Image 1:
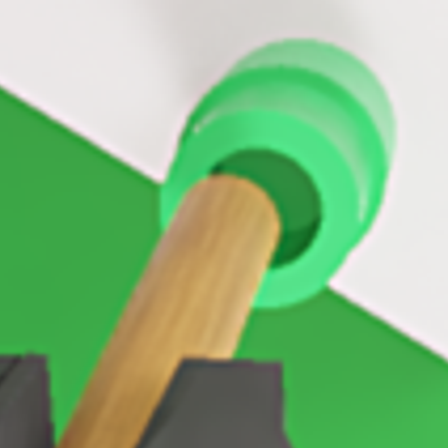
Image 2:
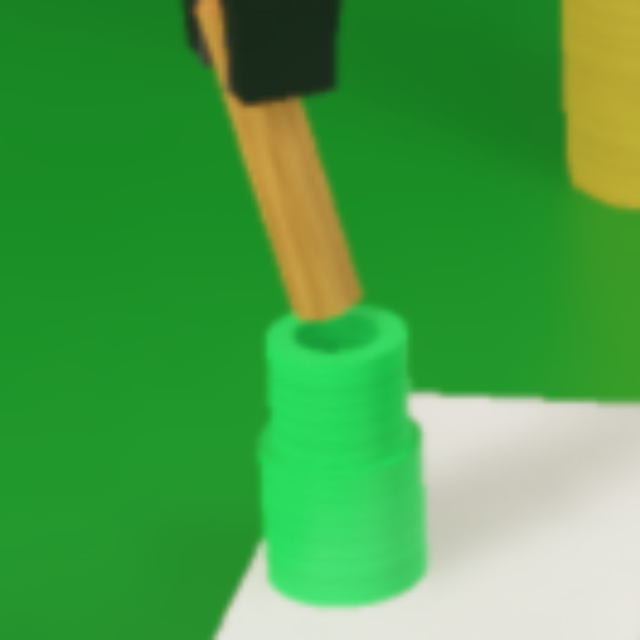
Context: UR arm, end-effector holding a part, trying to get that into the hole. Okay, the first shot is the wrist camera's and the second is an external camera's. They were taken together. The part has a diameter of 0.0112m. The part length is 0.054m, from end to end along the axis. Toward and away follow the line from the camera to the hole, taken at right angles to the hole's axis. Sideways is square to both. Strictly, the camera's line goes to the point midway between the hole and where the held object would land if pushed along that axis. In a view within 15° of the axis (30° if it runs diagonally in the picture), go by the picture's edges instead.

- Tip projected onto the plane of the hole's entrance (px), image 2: [329, 327]
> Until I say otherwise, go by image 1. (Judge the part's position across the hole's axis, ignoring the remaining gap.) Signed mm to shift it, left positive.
-2.3 mm
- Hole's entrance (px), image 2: [336, 333]
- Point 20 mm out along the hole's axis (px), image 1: [231, 261]
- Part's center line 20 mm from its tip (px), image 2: [292, 191]
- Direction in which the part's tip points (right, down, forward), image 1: [0.11, -0.57, 0.82]
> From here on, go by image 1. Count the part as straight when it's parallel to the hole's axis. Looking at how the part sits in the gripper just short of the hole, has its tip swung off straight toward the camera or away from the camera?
Its tip has swung 14° toward the camera.
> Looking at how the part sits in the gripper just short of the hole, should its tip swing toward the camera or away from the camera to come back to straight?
Its tip should swing 14° away from the camera.
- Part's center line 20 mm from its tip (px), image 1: [183, 320]
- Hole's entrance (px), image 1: [259, 210]
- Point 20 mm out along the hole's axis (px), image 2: [331, 216]
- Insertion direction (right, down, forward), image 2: [0.04, 0.98, 0.18]
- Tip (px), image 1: [227, 222]
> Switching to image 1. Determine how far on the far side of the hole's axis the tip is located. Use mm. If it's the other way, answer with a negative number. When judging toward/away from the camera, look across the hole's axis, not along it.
1.7
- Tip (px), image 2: [327, 302]
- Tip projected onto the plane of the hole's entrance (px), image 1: [233, 212]
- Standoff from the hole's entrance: 4.2 mm
